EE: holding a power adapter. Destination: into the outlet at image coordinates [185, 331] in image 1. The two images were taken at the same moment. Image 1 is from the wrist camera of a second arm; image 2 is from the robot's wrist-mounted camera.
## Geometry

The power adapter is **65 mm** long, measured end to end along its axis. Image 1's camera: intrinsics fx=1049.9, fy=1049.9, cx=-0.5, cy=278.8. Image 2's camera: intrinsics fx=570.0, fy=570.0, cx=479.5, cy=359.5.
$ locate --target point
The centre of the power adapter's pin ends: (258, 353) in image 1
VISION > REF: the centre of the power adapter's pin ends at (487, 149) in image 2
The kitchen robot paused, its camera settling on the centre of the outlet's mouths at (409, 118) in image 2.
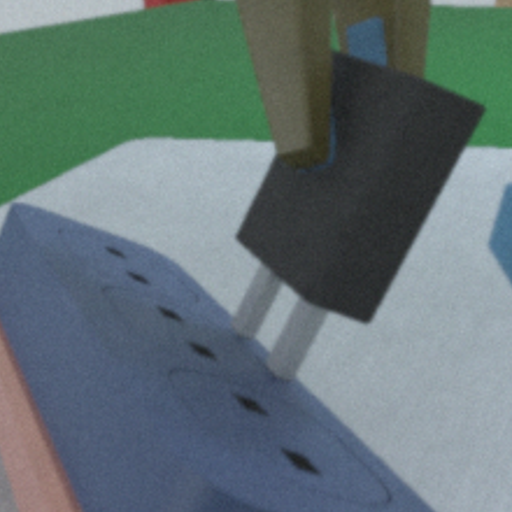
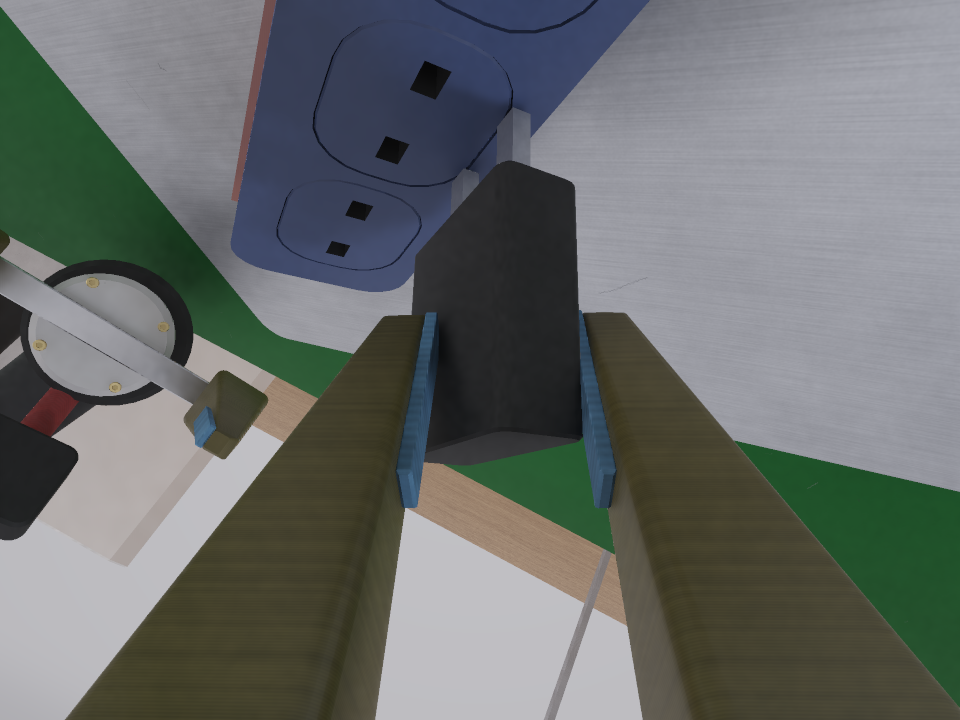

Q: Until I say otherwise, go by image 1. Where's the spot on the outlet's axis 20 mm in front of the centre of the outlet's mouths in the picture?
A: (224, 247)
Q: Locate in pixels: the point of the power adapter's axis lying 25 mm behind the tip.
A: (310, 252)
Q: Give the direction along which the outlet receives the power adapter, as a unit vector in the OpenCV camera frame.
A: [-0.37, 0.90, 0.24]
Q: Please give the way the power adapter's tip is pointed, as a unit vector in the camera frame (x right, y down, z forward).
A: [-0.38, 0.89, 0.27]
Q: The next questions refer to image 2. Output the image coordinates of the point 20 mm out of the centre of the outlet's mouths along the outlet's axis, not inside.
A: (403, 202)
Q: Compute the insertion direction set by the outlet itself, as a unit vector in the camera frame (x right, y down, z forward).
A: [0.02, -0.94, 0.33]
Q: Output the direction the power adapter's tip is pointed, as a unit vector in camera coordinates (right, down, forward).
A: [0.02, -0.95, 0.30]
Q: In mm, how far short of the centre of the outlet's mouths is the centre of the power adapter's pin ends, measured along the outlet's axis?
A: 0.6 mm
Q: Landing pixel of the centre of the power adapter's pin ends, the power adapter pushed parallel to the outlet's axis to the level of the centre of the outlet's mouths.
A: (487, 147)
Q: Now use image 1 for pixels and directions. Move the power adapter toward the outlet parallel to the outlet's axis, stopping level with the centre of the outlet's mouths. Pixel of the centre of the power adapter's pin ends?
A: (257, 355)
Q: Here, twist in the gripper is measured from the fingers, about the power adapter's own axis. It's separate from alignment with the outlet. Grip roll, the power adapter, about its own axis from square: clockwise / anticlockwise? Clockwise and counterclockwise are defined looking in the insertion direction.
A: clockwise
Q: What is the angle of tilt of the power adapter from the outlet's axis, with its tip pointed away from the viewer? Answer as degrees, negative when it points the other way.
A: 1
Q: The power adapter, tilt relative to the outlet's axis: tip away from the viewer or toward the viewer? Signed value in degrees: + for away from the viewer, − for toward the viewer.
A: 1
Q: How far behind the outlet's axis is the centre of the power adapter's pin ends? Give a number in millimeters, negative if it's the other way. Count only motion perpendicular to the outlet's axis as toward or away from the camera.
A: 8.3
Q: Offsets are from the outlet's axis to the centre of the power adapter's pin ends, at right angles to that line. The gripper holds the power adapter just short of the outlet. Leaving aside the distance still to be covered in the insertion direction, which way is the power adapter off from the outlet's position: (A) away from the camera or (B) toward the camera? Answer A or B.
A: A
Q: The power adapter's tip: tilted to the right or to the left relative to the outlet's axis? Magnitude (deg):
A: 1° left
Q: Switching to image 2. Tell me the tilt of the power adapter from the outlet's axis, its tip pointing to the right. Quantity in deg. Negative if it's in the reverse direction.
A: 0
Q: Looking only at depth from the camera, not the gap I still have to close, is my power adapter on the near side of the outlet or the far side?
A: It's on the far side.
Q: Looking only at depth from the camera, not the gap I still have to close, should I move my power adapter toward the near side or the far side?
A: Toward the near side.
